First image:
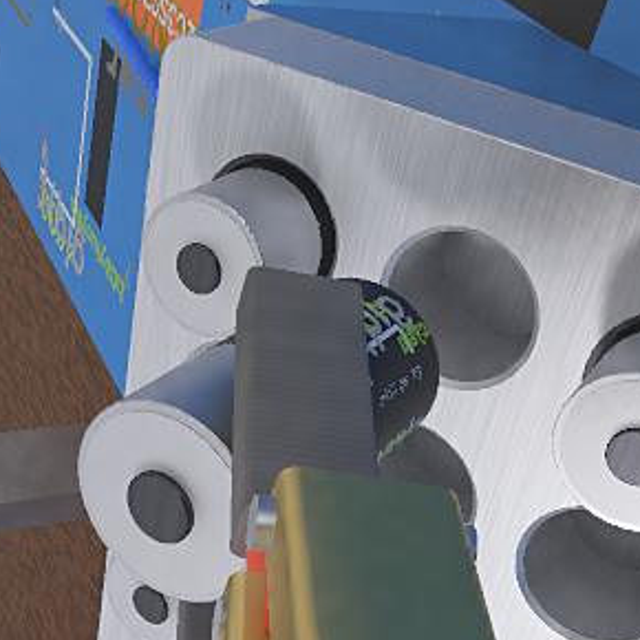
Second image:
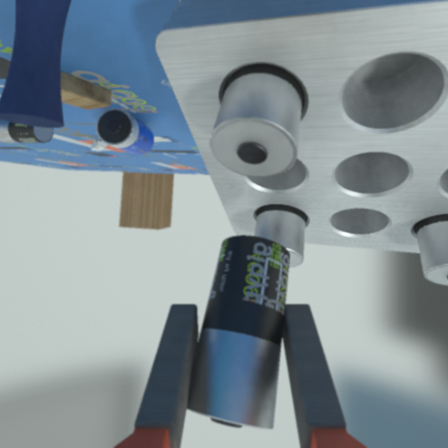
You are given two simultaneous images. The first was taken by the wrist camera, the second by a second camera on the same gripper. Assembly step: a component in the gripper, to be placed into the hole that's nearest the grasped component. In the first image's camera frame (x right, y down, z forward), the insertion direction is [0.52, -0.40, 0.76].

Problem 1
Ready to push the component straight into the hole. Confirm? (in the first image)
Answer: No. Shift the component 1.0 mm to the right and 3.5 mm toward the bottom of the picture. Then slide it straight in.
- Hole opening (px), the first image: (455, 310)
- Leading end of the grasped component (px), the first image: (360, 360)
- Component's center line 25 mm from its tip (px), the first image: (274, 423)
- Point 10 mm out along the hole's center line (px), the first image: (432, 329)
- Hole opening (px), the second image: (273, 174)
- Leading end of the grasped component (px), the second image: (255, 250)
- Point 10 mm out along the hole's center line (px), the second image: (271, 193)
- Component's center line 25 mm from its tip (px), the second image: (243, 321)
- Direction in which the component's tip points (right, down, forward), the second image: [0.19, -0.79, 0.58]
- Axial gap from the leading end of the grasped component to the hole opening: 35.1 mm
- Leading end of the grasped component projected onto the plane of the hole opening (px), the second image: (267, 176)
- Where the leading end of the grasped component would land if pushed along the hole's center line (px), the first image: (451, 290)
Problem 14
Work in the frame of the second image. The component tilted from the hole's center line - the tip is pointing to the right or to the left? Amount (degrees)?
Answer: 1 deg right
